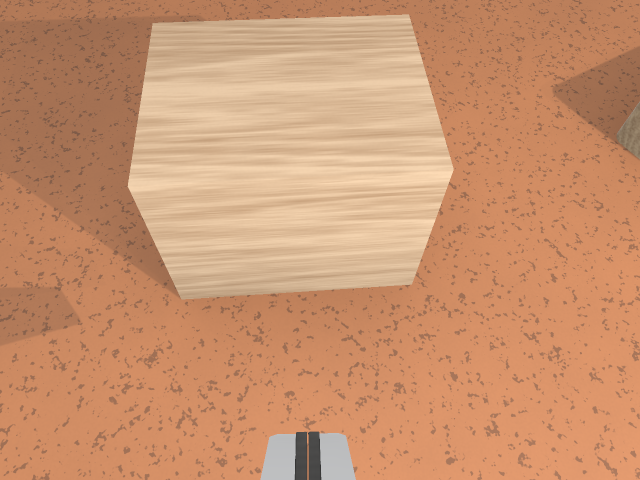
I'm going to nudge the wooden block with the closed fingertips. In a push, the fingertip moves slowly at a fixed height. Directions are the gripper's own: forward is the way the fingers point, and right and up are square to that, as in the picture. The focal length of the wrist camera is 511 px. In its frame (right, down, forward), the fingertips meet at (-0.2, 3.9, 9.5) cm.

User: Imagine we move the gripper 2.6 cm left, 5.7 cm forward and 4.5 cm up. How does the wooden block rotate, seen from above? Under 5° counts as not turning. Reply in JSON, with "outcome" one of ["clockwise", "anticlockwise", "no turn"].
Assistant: {"outcome": "clockwise"}

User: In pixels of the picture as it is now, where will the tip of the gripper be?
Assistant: (208, 154)

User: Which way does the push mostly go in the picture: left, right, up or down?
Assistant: up

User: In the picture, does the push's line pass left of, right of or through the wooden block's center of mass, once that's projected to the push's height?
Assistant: Left of it

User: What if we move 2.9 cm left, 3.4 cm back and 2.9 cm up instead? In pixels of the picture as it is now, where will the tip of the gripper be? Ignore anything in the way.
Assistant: (29, 457)

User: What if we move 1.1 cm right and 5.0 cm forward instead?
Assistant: (344, 321)
